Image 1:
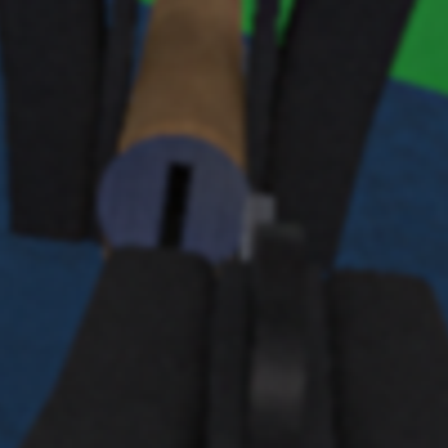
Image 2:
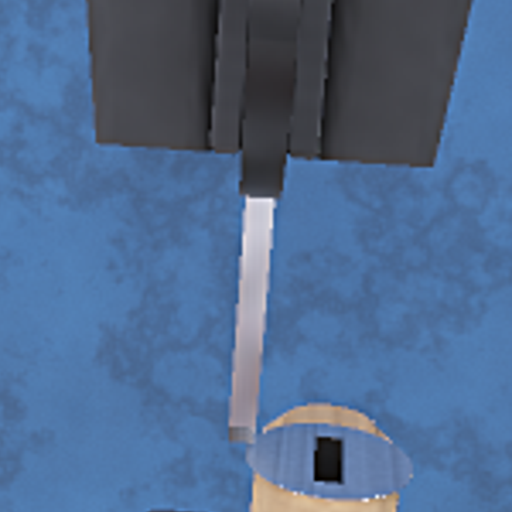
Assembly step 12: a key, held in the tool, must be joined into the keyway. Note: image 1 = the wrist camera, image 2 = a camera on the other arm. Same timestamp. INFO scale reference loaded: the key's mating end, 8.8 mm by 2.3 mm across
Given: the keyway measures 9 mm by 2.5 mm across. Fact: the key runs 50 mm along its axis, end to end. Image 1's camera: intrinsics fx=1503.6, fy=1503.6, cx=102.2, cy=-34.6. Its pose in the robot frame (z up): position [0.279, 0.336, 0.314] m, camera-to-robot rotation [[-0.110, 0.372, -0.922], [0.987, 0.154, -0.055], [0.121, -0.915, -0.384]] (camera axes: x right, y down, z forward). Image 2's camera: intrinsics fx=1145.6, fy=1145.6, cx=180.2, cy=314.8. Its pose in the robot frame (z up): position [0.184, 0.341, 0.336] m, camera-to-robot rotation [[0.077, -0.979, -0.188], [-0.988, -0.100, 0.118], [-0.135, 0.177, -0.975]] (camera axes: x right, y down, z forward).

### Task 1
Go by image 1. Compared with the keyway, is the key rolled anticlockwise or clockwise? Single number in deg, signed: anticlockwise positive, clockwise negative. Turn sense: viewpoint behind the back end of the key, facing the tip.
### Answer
3

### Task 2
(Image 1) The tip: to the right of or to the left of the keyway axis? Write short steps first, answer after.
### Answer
Tip at [255, 227], keyway at [175, 206]
Gap along the axis ≈ 1.2 mm
Pushed straight in, it lands at [255, 222]
Its miss has a component of 80.9 px to the right
Scale that way ≈ 10.43 px/mm
Offset = 80.9 / 10.43 = 7.8 mm
Answer: right

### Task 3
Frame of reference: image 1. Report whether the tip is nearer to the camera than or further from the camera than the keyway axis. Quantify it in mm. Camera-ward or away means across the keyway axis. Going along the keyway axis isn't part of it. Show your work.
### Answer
Image 1: tip at [255, 227], keyway at [175, 206]
Image 2: tip at [241, 435], keyway at [328, 459]
Let g be the gap along the axis, d the offset away from image 1's camera, and s the offset to the right in image 1
s ≈ 7.8 mm
In image 1 it looks 1.1 mm out along the axis: 0.38 g + 0.92 d - 0.06 s = 1.1
In image 2 it looks 1.1 mm out along the axis: 0.9 g + 0.44 d - 0.06 s = 1.1
Solving: g = 1.1 mm, d = 1.2 mm
Answer: 1.2 mm further
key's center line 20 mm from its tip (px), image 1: [258, 319]
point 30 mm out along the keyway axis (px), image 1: [158, 355]
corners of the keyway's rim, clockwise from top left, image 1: [168, 160], [194, 164], [181, 251], [156, 247]
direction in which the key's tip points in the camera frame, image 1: [0.09, -0.21, 0.97]
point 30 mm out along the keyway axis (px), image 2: [365, 119]
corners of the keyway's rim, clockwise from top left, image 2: [315, 436], [342, 439], [343, 484], [313, 481]
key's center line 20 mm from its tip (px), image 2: [258, 218]
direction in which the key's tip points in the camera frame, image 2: [-0.05, 0.93, 0.35]
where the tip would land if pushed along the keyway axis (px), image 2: [240, 447]
